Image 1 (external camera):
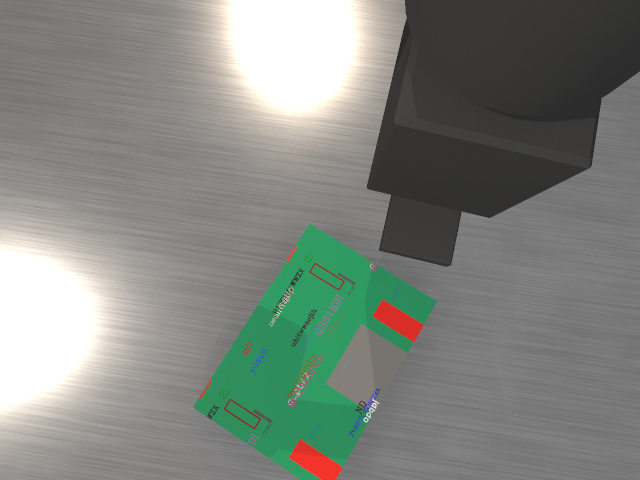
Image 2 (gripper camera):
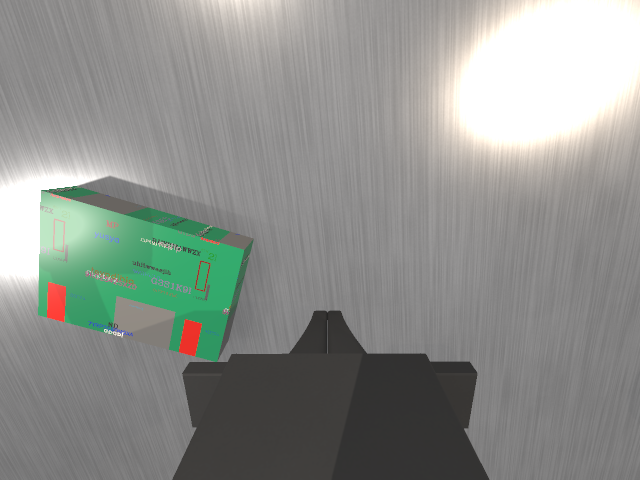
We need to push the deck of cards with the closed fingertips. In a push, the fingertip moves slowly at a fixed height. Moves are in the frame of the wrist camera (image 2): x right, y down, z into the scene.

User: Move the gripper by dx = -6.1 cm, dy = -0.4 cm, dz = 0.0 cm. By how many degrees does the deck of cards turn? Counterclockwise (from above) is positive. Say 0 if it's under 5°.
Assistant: -8

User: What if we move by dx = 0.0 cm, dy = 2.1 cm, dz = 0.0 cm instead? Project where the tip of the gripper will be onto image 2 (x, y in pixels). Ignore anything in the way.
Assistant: (327, 357)

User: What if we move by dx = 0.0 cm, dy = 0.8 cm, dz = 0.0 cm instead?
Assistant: (327, 331)

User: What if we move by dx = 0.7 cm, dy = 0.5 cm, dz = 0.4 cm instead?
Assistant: (341, 322)
